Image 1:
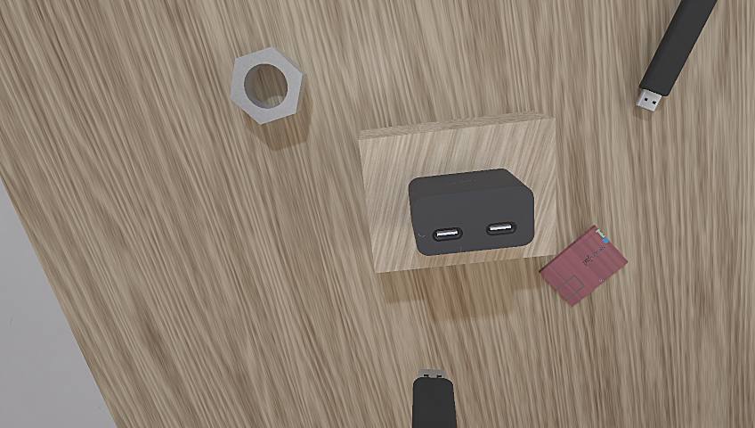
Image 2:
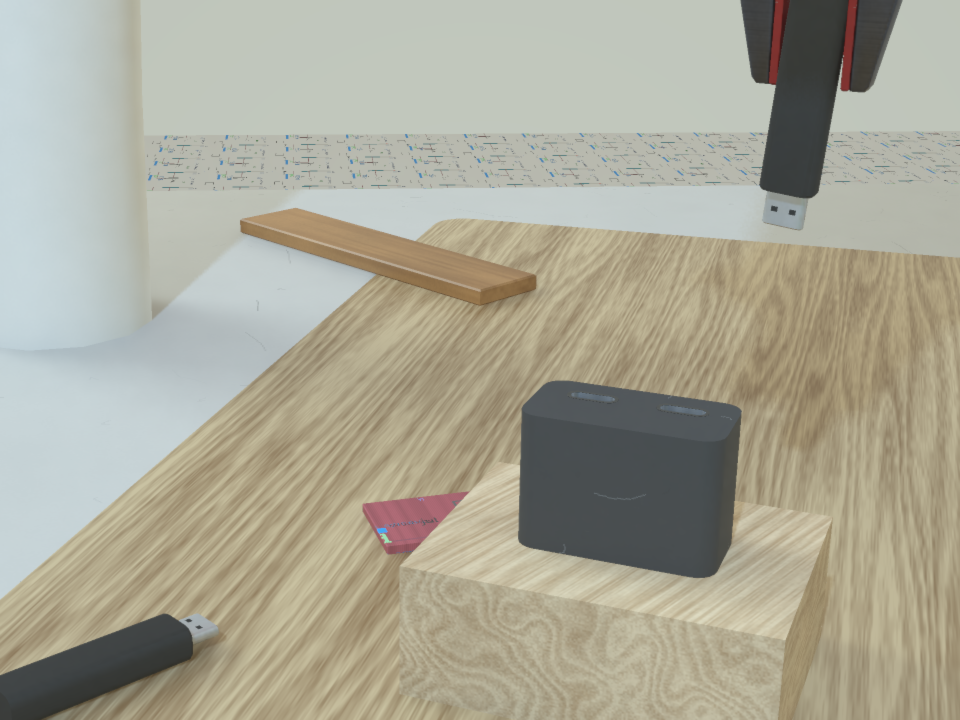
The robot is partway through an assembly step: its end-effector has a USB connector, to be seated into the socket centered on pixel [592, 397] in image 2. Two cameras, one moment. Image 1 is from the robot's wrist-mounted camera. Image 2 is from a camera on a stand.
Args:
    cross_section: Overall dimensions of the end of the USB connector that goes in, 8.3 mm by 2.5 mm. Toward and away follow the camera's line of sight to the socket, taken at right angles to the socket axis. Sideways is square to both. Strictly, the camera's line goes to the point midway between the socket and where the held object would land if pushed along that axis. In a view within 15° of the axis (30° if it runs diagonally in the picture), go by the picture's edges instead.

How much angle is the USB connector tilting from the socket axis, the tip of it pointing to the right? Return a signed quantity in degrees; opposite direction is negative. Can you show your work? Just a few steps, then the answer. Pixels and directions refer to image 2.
Tip at (782, 225)
30 mm back along its center line: (808, 73)
If it were straight, that would be at (795, 72)
The difference has a component of 13.5 px to the right
At about 5.35 px/mm, that's 13.5 / 5.35 = 2.5 mm
Its back end leans asin(2.5 / 30) = 5° that way, so its tip points to the left
Answer: -5
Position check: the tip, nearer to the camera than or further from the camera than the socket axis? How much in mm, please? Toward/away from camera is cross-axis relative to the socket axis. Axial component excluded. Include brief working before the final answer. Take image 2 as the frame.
Image 2: tip at (782, 225), socket at (592, 397)
Image 1: tip at (432, 372), socket at (501, 228)
Let g be the gap along the axis, d the offset away from image 2's camera, and s the offset to the right in image 2
s ≈ 34.2 mm
In image 2 it looks 35.4 mm out along the axis: 0.94 g + 0.35 d - 0.02 s = 35.4
In image 1 it looks 22.6 mm out along the axis: 0.4 g + 0.87 d - 0.3 s = 22.6
Solving: g = 29.3 mm, d = 24.3 mm
Answer: 24.3 mm further
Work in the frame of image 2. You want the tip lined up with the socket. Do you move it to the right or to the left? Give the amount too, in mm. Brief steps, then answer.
Tip at (782, 225), socket at (592, 397)
Gap along the axis ≈ 29.4 mm
Pushed straight in, it lands at (770, 366)
Its miss has a component of 175.1 px to the right
Scale that way ≈ 5.12 px/mm
Offset = 175.1 / 5.12 = 34.2 mm
Answer: 34.2 mm left
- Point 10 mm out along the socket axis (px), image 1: (509, 239)
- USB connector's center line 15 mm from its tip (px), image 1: (433, 408)
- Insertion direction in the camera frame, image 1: [0.00, -0.30, 0.95]
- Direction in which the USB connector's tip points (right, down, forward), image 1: [0.08, -0.31, 0.95]
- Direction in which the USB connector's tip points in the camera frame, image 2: [-0.10, 0.93, 0.35]
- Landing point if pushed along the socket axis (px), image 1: (423, 321)
